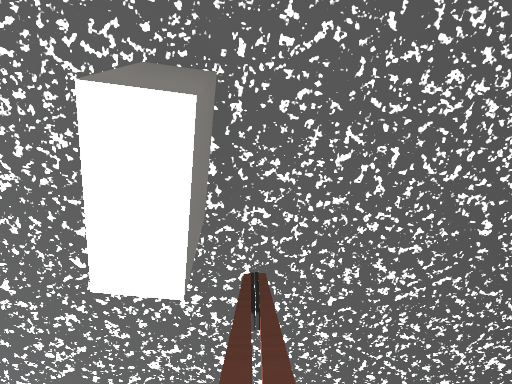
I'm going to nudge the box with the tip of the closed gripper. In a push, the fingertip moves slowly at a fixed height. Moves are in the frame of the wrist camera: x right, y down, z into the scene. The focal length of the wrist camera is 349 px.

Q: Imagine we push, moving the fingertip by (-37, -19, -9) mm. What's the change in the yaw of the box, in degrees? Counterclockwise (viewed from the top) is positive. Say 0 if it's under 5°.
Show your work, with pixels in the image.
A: The push goes from (254, 280) to (153, 233).
In the image, it goes mostly left.
The center of mass is at (161, 169). Projected to the push's height, it's at (157, 175).
The push's line passes below the center of mass.
Pushing left, below the center of mass, turns it clockwise.
Answer: -30
